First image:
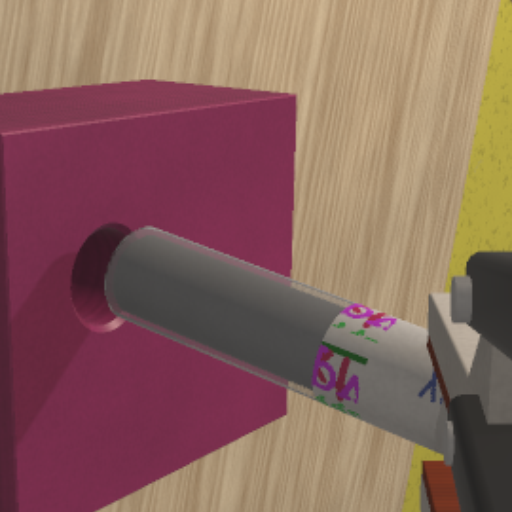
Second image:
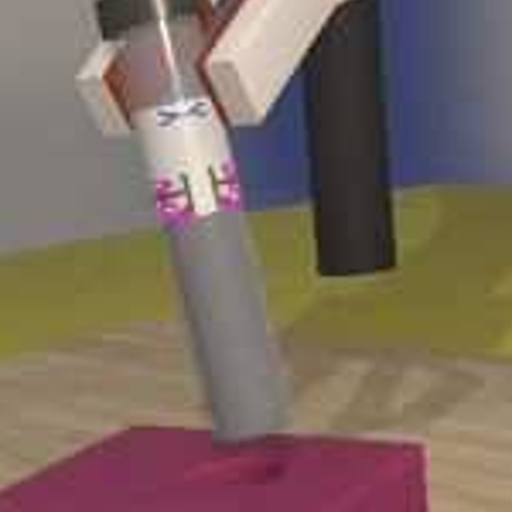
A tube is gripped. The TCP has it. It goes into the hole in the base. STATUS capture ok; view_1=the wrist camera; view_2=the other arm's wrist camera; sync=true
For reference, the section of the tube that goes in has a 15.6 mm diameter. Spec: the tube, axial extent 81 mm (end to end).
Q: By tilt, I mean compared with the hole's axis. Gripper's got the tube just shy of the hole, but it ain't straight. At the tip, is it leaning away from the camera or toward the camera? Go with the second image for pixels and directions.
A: Toward

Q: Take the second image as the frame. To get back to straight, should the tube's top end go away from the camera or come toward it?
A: Toward

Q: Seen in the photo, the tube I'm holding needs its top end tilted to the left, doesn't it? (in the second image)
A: No
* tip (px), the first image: [133, 271]
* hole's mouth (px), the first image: [108, 278]
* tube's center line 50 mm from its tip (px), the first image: [400, 377]
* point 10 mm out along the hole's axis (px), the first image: [155, 287]
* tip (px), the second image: [254, 430]
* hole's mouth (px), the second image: [238, 472]
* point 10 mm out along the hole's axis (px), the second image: [232, 419]
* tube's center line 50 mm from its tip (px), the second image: [186, 159]
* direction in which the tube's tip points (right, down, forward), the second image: [0.22, 0.94, 0.25]
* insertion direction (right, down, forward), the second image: [0.08, 0.94, 0.32]
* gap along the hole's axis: 0.74 cm
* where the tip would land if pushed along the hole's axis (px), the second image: [259, 468]
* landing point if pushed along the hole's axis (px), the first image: [98, 263]

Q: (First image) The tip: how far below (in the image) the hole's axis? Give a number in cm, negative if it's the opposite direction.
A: -0.19

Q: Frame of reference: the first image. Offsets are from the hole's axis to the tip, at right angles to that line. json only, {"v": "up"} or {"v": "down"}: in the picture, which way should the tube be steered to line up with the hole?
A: {"v": "down"}
